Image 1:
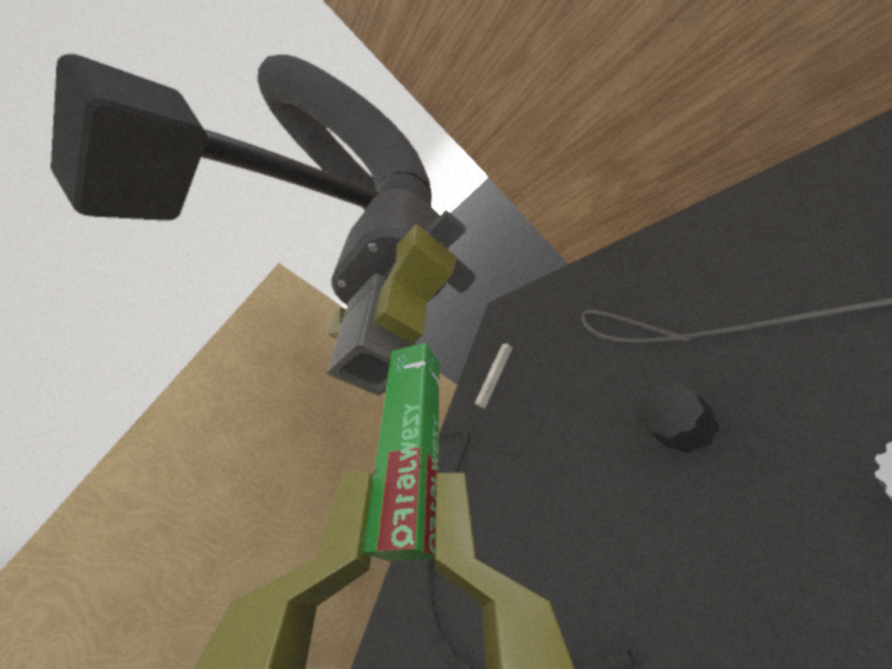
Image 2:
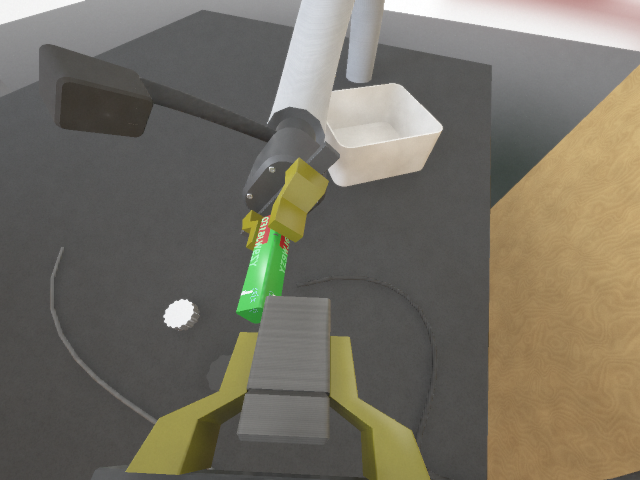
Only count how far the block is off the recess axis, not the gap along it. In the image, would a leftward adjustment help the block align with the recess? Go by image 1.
Yes
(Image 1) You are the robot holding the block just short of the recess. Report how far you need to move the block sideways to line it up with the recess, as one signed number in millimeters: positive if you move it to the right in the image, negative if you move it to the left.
-20 mm
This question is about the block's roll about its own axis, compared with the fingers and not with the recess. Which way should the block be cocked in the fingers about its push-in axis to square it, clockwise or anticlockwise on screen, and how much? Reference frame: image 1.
clockwise, 22°
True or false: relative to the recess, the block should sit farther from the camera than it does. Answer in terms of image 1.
True
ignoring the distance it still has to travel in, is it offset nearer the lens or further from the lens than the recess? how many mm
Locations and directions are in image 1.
nearer the lens, 16 mm
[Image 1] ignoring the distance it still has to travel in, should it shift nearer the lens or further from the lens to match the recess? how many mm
further from the lens, 16 mm
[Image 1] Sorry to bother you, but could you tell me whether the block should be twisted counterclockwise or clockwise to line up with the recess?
Counterclockwise
